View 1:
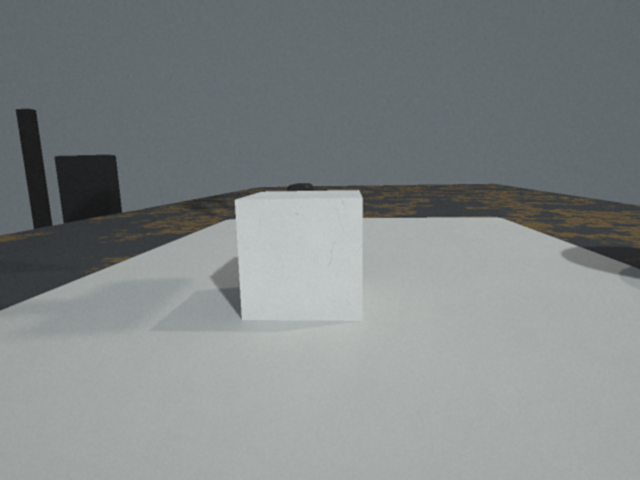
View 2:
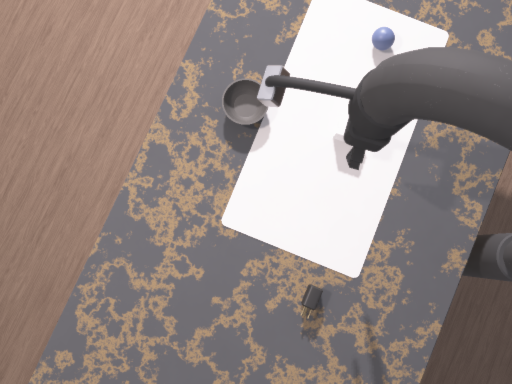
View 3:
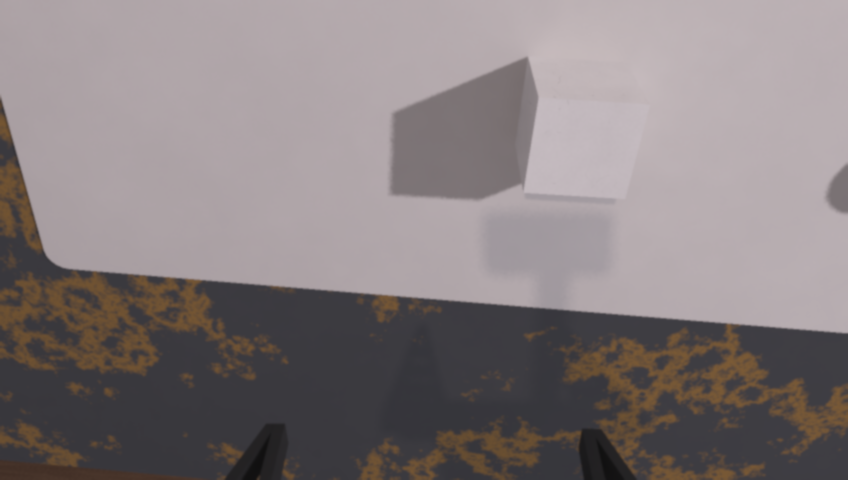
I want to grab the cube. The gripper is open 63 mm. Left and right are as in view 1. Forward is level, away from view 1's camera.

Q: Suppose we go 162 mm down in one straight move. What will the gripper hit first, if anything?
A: The cube
